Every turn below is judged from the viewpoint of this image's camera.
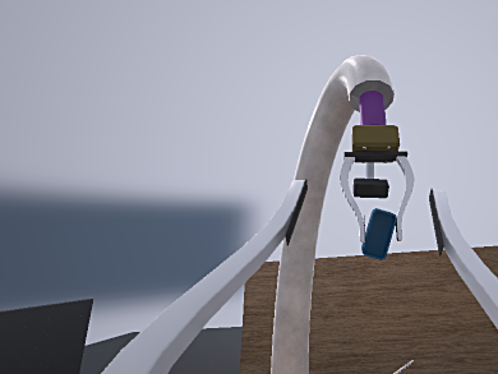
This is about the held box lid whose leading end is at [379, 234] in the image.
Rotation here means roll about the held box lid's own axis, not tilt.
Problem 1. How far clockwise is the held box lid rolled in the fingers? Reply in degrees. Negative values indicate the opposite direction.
17
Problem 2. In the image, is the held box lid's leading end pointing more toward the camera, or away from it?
Toward
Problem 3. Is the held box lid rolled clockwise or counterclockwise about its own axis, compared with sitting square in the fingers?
Clockwise
